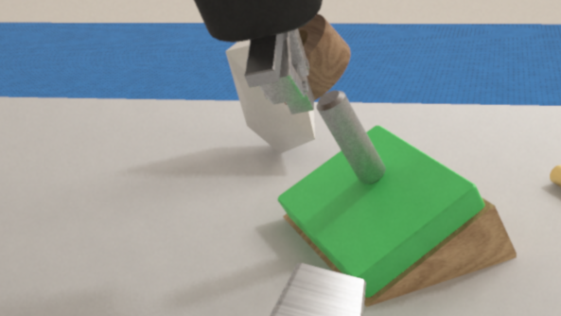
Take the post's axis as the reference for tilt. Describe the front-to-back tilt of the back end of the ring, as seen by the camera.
Leaning toward the camera
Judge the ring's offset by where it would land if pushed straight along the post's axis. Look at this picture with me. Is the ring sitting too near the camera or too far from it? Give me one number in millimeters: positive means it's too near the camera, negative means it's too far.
-3.5 mm
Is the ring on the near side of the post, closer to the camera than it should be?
No
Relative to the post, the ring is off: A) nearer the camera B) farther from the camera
B
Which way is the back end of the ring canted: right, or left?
It's canted left.
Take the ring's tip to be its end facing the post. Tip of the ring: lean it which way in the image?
Left
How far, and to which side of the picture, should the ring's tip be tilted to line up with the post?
12° to the left
